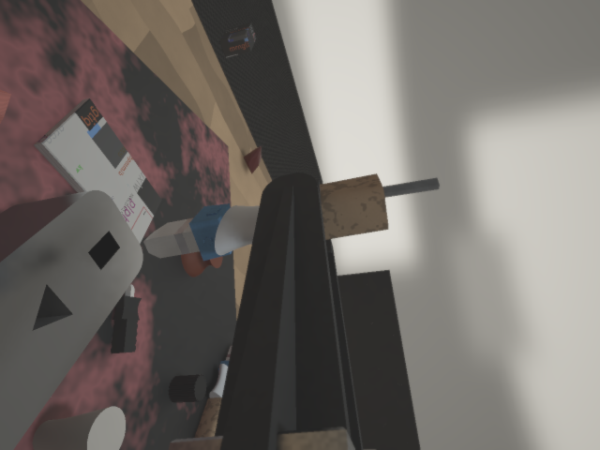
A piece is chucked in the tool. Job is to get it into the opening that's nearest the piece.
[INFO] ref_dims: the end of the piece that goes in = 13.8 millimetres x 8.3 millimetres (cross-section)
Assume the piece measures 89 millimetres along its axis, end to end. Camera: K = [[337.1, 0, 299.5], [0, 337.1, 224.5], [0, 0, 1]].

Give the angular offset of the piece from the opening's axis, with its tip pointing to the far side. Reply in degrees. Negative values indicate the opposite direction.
-2.5
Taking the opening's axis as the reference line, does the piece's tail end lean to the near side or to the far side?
far side
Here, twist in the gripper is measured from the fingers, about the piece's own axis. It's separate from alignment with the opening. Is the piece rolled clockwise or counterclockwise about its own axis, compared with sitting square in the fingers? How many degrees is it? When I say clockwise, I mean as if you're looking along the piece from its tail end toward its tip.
18.7 deg clockwise
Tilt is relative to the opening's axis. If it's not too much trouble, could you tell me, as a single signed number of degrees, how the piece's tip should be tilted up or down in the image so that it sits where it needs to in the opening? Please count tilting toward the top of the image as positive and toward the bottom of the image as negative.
+1.5°
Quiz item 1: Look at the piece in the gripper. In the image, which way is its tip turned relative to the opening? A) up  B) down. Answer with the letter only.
B
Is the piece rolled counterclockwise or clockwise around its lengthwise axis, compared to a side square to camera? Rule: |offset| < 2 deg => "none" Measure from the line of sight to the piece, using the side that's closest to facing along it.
counterclockwise
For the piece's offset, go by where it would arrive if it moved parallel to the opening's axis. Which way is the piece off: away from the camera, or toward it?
toward
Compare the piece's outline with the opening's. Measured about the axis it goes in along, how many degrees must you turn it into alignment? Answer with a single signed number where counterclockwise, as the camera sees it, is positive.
+9.2 degrees
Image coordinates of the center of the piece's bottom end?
(151, 242)
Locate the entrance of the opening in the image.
(105, 249)
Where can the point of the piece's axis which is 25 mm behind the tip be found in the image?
(211, 231)
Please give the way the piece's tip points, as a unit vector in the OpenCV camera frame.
[-0.97, 0.17, 0.16]
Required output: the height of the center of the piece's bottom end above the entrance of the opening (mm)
23.9
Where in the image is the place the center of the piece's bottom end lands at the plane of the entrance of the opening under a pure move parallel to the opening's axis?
(99, 249)
